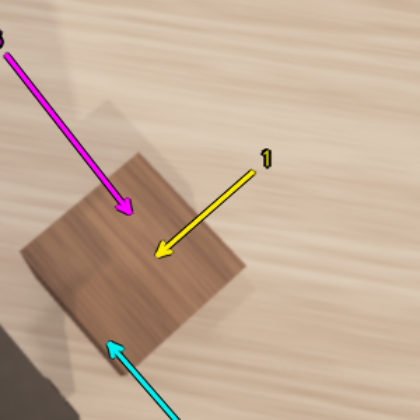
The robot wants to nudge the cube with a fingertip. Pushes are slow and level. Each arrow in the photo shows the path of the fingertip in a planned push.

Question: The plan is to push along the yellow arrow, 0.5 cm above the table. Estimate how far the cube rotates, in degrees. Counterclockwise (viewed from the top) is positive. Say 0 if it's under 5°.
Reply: 0
